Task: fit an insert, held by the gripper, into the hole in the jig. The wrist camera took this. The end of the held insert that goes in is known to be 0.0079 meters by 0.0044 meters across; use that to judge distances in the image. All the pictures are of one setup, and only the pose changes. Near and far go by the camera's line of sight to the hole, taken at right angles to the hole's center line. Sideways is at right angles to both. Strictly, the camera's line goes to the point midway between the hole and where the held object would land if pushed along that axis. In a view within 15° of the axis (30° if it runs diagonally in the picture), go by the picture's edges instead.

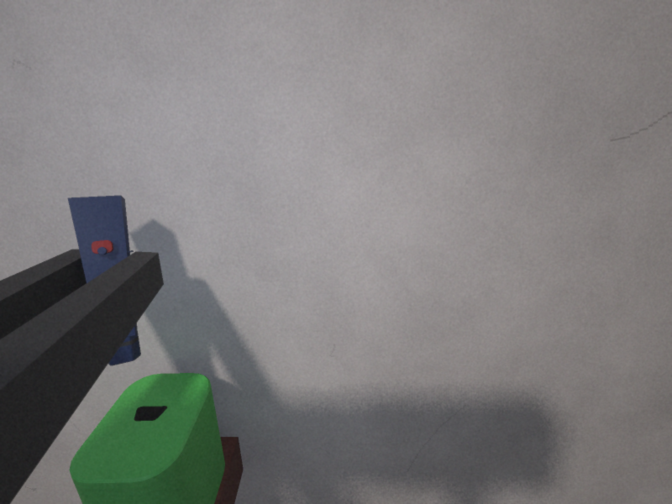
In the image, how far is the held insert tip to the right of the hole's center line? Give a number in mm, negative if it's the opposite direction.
-2
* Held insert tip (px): [123, 361]
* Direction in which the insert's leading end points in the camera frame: [0.11, 0.99, 0.06]

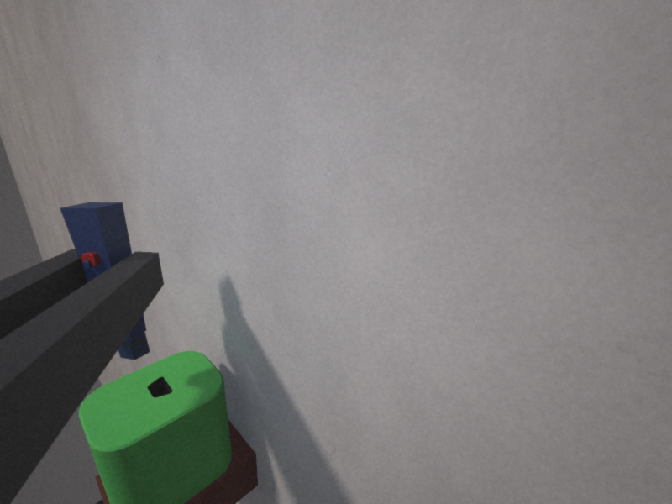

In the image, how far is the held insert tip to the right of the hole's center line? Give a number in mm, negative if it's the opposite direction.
-4
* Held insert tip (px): [133, 354]
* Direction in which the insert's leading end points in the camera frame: [0.04, 0.95, 0.32]

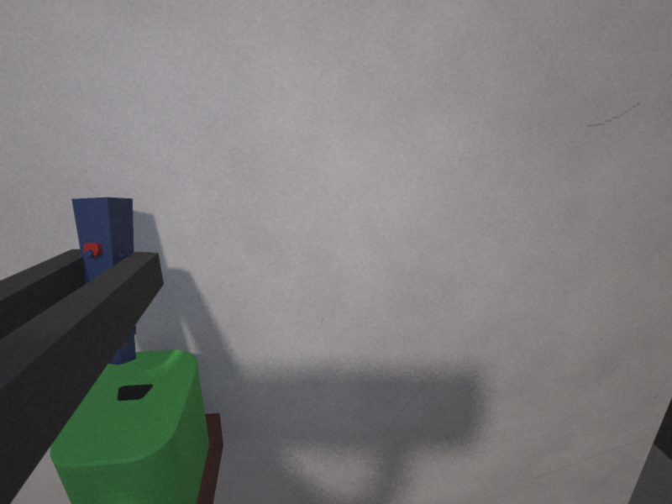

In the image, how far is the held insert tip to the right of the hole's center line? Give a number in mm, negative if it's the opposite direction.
-1
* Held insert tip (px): [118, 360]
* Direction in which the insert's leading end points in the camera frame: [0.03, 0.99, 0.10]

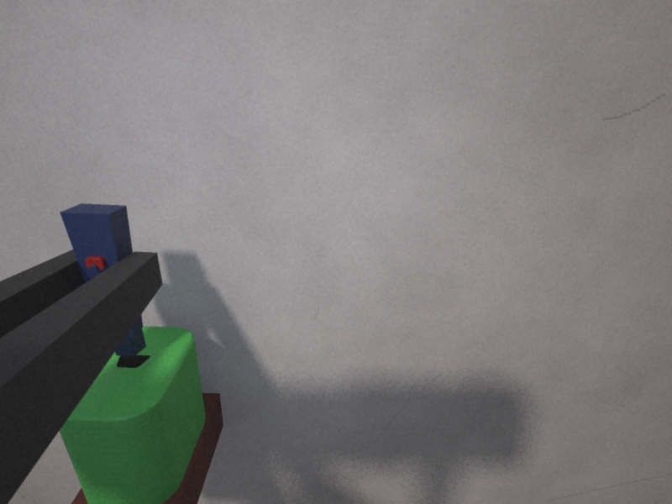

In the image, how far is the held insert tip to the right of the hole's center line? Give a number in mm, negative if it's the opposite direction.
0
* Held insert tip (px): [129, 350]
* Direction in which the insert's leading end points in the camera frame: [-0.05, 0.91, 0.40]

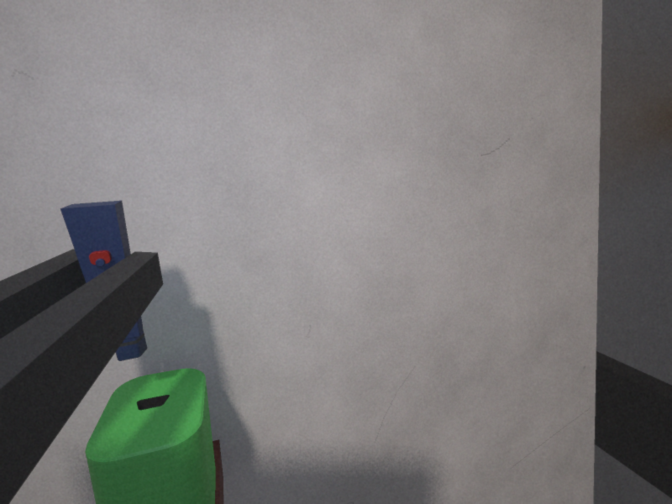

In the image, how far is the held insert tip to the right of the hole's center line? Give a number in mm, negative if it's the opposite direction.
-3
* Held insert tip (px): [131, 355]
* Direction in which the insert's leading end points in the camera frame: [0.03, 0.95, 0.30]

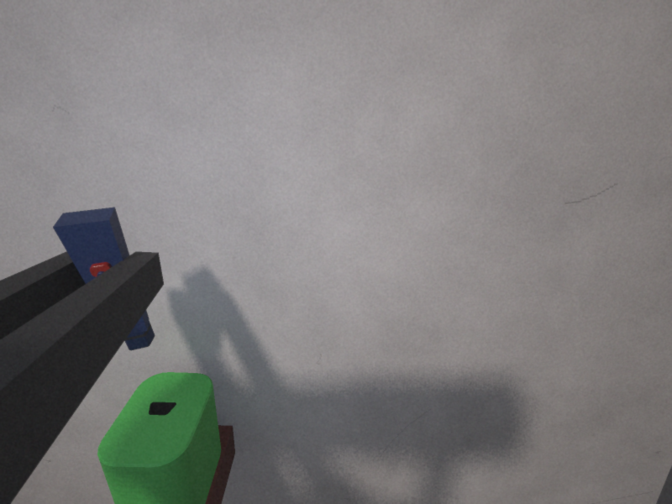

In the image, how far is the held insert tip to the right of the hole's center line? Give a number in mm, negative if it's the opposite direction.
-2
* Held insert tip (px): [140, 343]
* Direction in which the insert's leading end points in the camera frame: [-0.02, 0.84, 0.54]

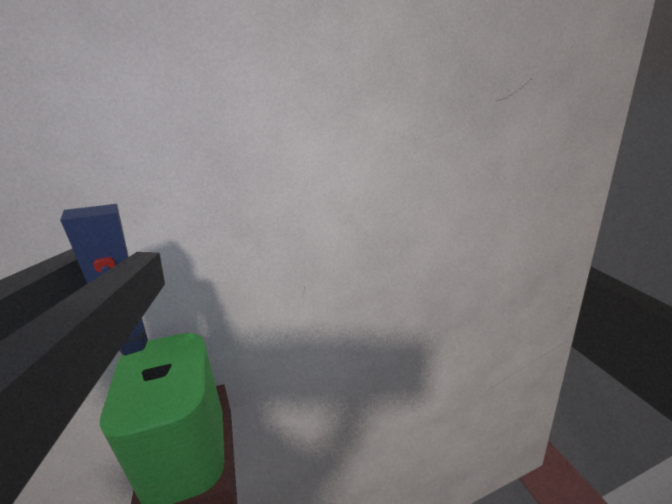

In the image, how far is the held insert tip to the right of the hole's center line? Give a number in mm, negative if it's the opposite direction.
-3
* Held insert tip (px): [133, 348]
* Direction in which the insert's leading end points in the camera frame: [-0.03, 0.89, 0.45]
